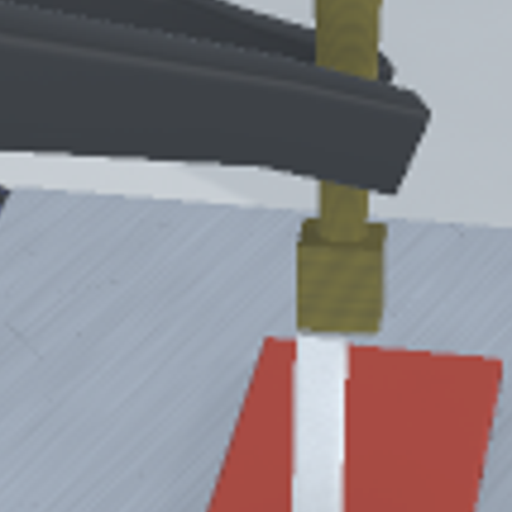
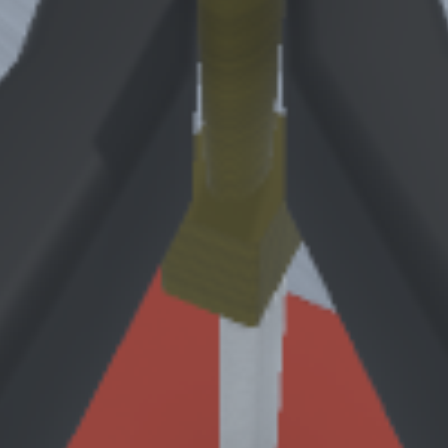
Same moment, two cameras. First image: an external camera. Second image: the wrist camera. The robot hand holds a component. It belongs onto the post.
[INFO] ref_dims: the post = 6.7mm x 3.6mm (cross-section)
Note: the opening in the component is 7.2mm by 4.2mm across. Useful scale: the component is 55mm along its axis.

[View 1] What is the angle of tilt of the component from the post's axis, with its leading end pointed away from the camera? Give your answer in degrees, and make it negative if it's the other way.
0
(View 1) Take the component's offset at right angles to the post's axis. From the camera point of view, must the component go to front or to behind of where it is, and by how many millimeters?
To front, 2.0 mm
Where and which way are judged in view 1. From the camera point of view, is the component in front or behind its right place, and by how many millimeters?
Behind, 2.0 mm
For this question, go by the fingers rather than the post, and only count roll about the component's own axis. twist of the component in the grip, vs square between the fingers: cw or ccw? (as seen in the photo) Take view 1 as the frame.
cw
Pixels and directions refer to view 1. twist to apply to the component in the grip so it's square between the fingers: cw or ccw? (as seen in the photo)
ccw
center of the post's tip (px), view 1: (321, 331)
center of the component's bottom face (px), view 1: (340, 319)
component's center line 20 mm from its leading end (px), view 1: (343, 184)
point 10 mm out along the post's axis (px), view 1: (323, 264)
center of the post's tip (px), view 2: (253, 293)
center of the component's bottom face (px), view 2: (238, 255)
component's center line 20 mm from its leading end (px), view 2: (239, 109)
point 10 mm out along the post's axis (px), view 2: (255, 226)
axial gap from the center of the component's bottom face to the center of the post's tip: 0.7 mm
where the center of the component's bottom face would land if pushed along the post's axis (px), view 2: (238, 260)
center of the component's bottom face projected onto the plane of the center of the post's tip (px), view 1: (340, 324)
